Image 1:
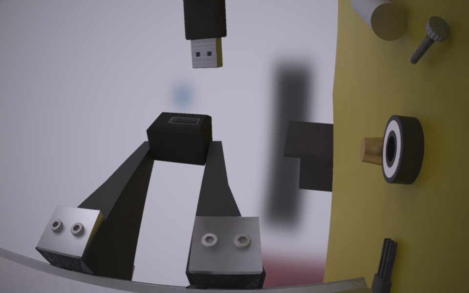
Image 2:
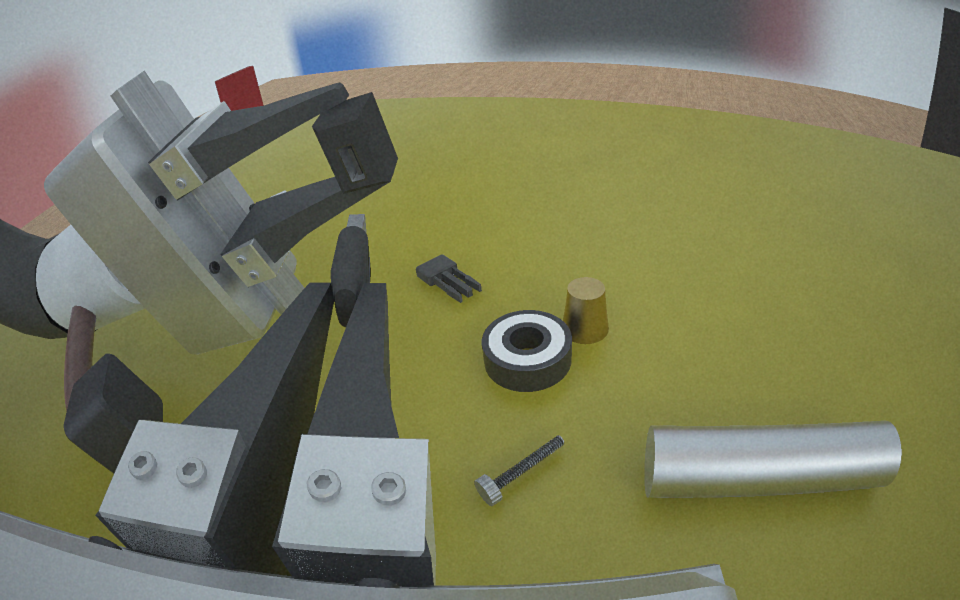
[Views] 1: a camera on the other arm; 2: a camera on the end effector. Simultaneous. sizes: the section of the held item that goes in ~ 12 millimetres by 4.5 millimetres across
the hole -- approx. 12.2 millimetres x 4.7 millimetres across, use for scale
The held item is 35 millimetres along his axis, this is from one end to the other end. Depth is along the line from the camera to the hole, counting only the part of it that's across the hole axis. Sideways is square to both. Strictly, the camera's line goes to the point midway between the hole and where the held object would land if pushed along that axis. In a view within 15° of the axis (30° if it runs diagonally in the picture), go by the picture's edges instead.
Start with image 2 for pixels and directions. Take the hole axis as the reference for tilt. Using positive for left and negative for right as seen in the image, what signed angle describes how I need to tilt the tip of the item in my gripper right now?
-4°
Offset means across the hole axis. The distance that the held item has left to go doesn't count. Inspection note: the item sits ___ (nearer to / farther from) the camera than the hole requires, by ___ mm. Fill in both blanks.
Farther from, 5.8 mm
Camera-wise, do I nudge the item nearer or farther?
nearer
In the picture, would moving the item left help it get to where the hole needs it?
Yes
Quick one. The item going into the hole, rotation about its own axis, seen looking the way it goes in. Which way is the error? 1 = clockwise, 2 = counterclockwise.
1
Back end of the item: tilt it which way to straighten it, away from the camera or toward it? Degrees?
Away from the camera, 10°
